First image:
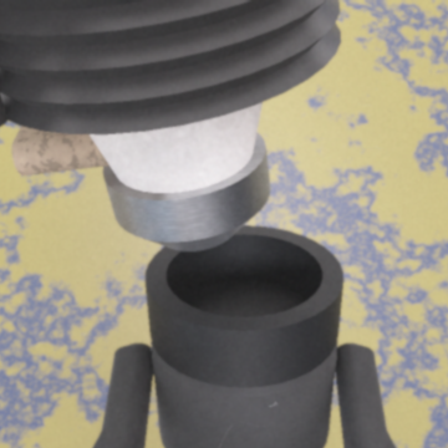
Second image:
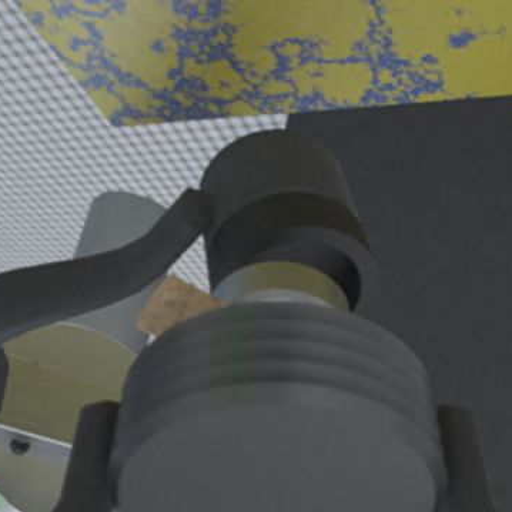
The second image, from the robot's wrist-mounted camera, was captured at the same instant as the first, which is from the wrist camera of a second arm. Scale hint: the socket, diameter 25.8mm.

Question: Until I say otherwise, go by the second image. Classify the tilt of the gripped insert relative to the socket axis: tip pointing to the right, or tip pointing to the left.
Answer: Right

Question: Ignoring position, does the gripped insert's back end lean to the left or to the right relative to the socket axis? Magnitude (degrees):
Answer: Left, 9 deg

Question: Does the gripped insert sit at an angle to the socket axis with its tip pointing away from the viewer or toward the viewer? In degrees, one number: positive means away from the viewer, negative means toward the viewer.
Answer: 2

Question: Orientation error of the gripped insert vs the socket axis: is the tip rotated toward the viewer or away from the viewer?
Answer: Away

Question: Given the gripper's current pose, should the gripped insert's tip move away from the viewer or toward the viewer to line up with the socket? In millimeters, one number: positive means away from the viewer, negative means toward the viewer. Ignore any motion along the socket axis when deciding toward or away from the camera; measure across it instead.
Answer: 7.3

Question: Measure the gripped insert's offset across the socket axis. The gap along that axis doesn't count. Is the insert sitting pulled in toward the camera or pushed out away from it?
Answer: Pulled in toward the camera, 7.3 mm.
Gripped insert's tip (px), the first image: [198, 228]
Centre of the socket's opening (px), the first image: [244, 271]
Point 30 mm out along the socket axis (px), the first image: [244, 89]
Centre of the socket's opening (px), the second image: [295, 295]
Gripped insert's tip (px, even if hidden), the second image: [278, 294]
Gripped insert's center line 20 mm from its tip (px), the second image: [277, 375]
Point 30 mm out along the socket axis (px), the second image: [325, 414]
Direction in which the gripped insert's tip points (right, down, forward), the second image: [0.02, -0.72, 0.70]
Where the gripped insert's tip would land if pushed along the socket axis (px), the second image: [273, 270]
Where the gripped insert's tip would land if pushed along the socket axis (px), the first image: [199, 263]

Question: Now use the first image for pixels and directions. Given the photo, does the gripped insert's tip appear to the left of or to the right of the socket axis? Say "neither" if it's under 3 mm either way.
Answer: Left

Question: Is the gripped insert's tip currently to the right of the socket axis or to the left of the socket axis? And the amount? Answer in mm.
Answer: Left, 7.4 mm
